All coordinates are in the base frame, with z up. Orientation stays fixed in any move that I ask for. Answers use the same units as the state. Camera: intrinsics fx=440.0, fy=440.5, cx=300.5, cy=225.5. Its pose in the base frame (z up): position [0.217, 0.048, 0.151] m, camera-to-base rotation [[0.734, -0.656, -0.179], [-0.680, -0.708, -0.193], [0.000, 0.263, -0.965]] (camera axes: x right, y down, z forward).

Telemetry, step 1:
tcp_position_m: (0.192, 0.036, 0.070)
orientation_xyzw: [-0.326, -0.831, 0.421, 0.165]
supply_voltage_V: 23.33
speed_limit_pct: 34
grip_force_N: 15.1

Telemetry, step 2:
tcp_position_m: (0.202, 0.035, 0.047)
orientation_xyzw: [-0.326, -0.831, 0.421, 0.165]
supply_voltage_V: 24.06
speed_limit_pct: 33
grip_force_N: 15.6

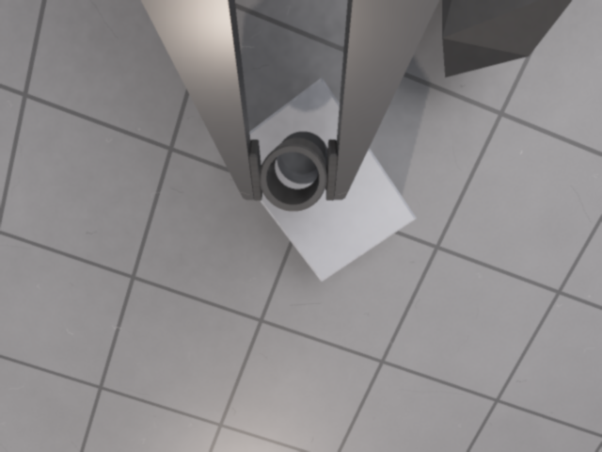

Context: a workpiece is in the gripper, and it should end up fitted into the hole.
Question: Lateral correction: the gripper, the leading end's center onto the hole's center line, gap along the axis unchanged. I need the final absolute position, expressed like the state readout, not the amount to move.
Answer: (0.204, 0.035, 0.047)
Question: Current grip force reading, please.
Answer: 15.6 N
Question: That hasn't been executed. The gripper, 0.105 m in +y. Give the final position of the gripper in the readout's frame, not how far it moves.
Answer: (0.202, 0.140, 0.047)
